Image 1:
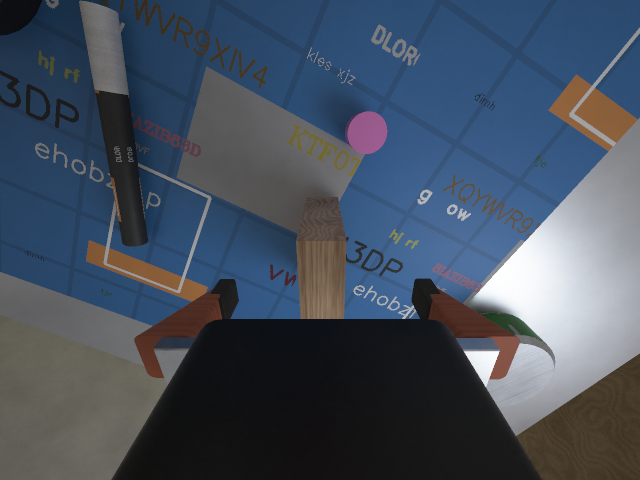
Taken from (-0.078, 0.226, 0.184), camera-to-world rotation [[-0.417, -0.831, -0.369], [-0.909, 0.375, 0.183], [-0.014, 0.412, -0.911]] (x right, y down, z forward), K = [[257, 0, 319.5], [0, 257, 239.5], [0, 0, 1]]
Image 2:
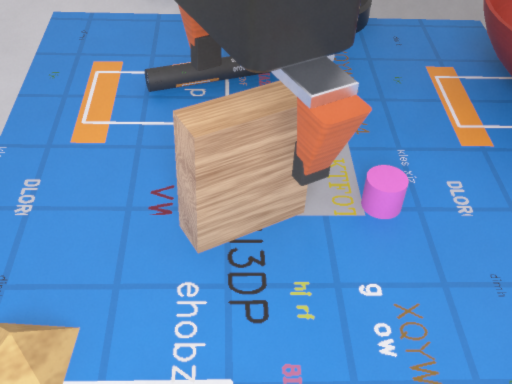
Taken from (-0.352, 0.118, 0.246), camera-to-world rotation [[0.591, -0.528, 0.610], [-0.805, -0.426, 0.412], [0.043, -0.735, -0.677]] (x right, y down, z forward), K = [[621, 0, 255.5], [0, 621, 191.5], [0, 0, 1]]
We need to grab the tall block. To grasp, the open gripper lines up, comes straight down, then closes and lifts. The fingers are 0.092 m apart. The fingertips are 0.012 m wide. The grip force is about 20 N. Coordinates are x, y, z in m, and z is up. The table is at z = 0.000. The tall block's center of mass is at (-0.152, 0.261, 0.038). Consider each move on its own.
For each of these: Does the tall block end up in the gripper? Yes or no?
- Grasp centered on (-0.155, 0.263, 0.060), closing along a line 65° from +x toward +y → Yes
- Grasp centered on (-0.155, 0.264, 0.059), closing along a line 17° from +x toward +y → Yes
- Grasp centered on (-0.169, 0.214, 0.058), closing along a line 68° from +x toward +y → No
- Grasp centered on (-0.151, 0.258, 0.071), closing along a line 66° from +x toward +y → Yes
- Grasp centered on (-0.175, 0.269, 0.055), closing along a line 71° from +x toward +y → Yes
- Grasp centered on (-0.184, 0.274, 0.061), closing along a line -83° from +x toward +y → No
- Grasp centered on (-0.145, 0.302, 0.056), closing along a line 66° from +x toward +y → No
